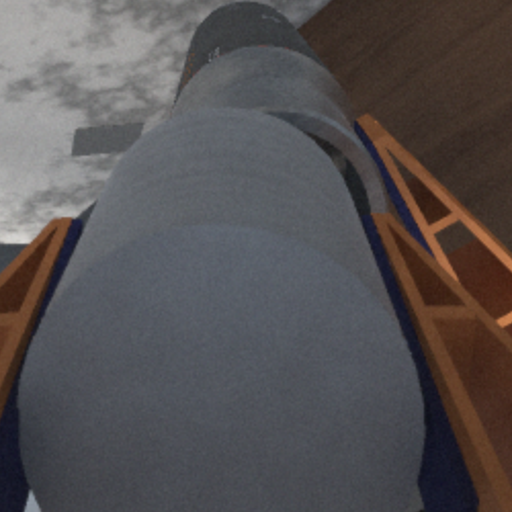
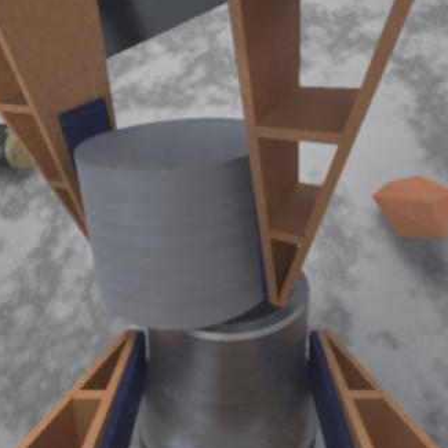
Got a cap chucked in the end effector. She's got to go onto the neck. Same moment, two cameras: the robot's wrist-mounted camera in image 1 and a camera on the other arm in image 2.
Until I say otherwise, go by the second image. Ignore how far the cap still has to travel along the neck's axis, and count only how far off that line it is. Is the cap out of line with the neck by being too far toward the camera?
No

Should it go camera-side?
Yes.

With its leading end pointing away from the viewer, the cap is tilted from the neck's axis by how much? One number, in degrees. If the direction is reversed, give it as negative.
2

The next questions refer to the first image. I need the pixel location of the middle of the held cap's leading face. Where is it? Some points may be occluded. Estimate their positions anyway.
[225, 235]

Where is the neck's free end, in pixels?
[279, 220]

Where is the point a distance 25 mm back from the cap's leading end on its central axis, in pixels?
[220, 380]

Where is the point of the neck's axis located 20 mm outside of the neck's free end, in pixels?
[297, 309]

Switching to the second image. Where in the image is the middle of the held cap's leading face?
[191, 263]

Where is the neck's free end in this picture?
[227, 276]

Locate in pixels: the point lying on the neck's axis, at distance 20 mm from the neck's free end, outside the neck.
[227, 191]

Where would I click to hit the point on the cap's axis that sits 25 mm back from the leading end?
[181, 159]

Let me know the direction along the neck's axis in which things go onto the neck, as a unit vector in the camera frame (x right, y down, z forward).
[0.00, 0.98, 0.22]

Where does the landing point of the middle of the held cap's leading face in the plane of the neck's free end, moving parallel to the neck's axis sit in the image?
[192, 269]

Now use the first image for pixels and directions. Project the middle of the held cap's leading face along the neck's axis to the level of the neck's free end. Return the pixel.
[225, 229]
